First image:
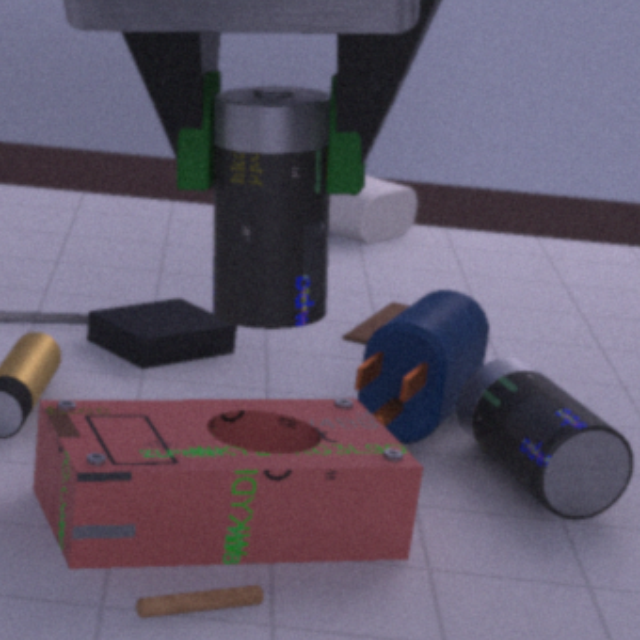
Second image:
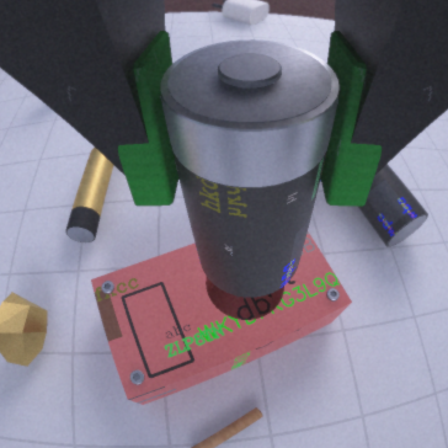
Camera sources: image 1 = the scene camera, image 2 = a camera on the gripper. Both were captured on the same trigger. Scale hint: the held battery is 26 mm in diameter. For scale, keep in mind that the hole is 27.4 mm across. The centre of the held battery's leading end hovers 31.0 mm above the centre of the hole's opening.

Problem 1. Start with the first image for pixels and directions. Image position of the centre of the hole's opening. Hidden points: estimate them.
(263, 431)

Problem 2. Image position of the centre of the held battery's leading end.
(269, 313)

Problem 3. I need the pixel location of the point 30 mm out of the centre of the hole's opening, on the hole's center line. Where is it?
(278, 312)

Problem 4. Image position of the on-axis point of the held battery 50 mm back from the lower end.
(273, 94)

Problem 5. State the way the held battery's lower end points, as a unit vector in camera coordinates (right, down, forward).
[0.02, 0.94, 0.35]

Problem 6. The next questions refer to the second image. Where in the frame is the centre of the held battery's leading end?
(249, 251)

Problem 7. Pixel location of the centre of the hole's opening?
(245, 282)

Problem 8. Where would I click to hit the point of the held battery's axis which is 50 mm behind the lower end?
(249, 73)

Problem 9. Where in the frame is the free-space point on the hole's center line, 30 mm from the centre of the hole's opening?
(255, 235)

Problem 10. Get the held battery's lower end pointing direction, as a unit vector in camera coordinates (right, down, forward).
[0.00, 0.54, 0.84]

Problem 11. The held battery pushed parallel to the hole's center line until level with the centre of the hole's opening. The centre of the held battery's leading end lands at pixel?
(240, 296)

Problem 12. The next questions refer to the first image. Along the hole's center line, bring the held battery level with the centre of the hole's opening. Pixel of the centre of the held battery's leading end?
(253, 438)

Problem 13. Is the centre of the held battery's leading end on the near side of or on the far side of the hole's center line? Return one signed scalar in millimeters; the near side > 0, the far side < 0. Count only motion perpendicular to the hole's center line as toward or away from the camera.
5.1

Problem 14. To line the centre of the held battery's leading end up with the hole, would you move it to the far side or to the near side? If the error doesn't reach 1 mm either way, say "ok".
far side

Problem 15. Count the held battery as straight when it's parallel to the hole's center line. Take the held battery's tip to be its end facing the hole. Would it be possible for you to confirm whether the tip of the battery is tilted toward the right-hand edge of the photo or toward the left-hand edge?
It is tilted toward the right-hand edge.

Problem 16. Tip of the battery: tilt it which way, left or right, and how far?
6° to the left

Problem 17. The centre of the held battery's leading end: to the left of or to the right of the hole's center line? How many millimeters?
left, 2.1 mm

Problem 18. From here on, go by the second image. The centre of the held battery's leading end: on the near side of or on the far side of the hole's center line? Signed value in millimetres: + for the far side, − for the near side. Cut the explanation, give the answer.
-5.5

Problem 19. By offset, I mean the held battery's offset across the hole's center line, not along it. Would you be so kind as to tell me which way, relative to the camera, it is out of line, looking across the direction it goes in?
Toward the camera

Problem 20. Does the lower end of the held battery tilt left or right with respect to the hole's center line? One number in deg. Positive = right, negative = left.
6

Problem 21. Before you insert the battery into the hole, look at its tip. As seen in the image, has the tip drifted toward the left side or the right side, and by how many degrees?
The right side, 6 degrees

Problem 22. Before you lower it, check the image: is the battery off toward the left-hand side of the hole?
Yes
